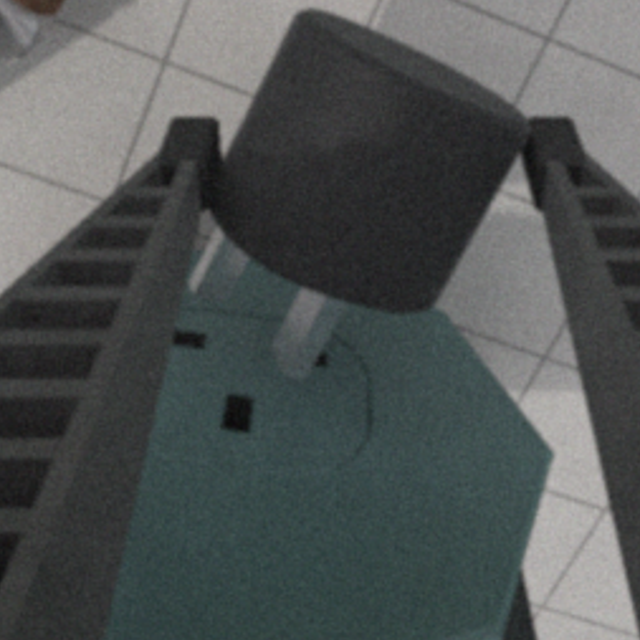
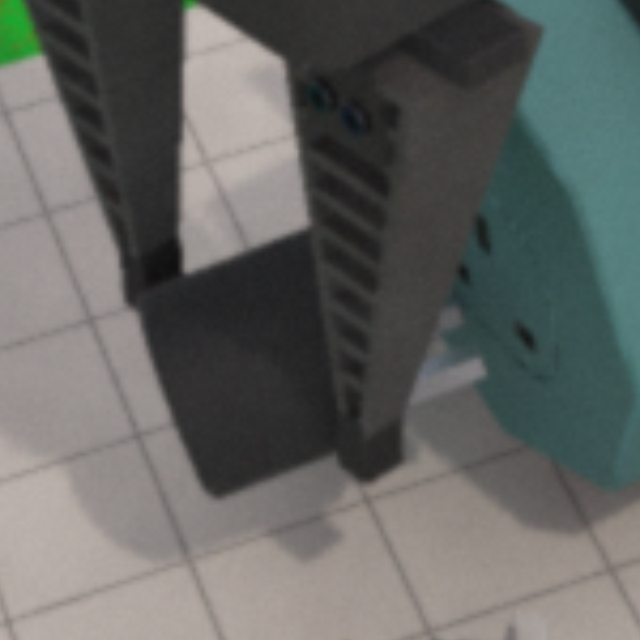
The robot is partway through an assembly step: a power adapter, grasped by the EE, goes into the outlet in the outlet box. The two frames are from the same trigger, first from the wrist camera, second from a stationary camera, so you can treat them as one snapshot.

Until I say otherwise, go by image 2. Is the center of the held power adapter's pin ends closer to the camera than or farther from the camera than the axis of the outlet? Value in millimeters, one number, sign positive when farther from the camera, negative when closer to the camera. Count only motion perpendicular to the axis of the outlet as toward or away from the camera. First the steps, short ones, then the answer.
Image 2: tip at [454, 287], outlet at [486, 263]
Image 1: tip at [274, 339], outlet at [242, 382]
Let g be the gap along the axis, d the offset away from image 2's camera, and s the offset downward in image 2
s ≈ 1.2 mm
In image 2 it looks 7.1 mm out along the axis: 0.94 g + 0.33 d = 7.1
In image 1 it looks 4.0 mm across the axis (right is positive): 0.67 d - 0.74 s = 4.0
Solving: g = 5.0 mm, d = 7.3 mm
=> 7.3

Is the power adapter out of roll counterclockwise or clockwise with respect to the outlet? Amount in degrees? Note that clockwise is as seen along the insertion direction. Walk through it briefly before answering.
Across its tip, its midline runs from [433, 233] to [474, 340]
Matched to the outlet, that would run from [438, 245] to [469, 329]
So it's rolled about 19° counterclockwise
=> counterclockwise, 19°

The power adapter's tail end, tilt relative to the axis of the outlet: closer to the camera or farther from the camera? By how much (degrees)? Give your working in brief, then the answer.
If it were straight, the power adapter would be seen about 71° from end-on
It's seen about 89° from end-on
Its tail end leans 89 - 71 = 18° farther from the camera, so its tip points closer to the camera
=> farther, 18°

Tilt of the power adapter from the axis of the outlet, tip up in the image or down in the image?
down

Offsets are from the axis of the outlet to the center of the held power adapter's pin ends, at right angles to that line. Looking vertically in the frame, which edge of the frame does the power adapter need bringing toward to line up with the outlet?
The top edge

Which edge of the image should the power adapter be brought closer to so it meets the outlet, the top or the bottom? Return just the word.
top
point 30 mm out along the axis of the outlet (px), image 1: [270, 229]
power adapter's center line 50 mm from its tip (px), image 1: [406, 87]
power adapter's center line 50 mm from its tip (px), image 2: [195, 388]
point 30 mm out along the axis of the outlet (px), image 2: [343, 336]
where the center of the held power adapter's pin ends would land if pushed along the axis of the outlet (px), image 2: [477, 275]
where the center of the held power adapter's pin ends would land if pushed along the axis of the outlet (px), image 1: [269, 363]

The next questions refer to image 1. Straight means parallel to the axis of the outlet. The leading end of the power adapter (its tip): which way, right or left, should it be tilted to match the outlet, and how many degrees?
Right, 16°

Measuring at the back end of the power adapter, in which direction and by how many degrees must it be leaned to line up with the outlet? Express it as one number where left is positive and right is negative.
+16°
